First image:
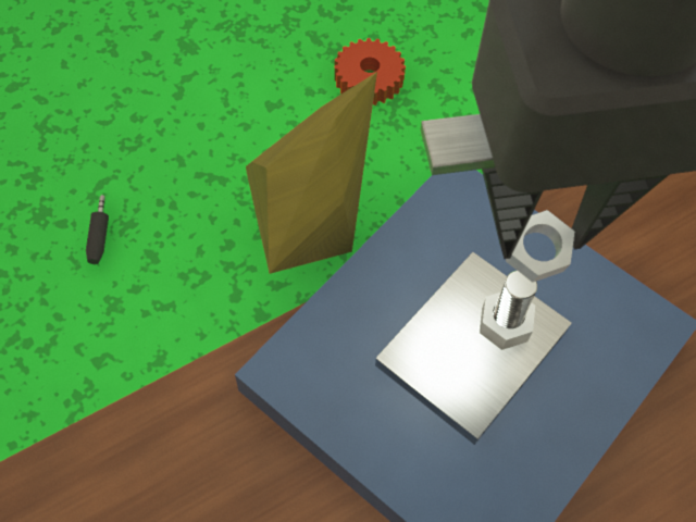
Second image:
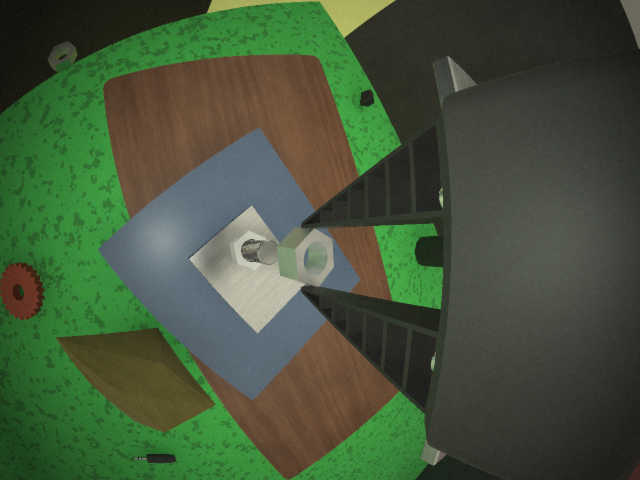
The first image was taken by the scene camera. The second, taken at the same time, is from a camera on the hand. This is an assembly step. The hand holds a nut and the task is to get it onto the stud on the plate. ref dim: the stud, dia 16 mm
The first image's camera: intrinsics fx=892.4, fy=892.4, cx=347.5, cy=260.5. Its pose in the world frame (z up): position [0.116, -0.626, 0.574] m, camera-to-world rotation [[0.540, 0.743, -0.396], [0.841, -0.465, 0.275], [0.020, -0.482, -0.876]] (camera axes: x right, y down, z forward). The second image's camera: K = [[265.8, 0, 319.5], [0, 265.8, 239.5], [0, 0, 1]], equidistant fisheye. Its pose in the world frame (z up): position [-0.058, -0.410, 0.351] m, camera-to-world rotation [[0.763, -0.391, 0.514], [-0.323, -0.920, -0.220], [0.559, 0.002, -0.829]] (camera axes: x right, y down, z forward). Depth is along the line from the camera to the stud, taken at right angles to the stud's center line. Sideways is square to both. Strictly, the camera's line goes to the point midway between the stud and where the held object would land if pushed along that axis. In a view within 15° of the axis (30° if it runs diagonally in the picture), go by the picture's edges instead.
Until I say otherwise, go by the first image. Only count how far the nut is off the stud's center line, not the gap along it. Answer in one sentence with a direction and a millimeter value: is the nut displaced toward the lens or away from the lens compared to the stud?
It is displaced 1 mm toward the lens.
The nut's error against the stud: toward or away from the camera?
Toward
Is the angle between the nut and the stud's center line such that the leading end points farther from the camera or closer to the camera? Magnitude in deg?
farther, 14°
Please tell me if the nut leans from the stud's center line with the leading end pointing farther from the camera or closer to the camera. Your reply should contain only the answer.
farther
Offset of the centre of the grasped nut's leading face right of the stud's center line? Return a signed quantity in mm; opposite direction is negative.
1
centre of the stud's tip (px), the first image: (521, 284)
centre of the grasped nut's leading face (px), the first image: (536, 250)
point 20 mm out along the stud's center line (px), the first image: (529, 263)
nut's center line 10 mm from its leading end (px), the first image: (541, 244)
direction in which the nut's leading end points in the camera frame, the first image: [0.01, 0.25, 0.97]
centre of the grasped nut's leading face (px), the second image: (297, 255)
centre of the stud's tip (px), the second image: (269, 252)
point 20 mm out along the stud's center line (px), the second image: (283, 254)
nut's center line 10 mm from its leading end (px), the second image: (310, 257)
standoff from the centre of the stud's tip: 34 mm
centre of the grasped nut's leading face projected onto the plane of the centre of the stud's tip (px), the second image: (270, 252)
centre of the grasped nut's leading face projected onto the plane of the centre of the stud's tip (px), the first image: (522, 286)
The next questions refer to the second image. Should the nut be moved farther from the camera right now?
No
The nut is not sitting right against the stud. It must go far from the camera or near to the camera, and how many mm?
Near to the camera, by 1 mm.
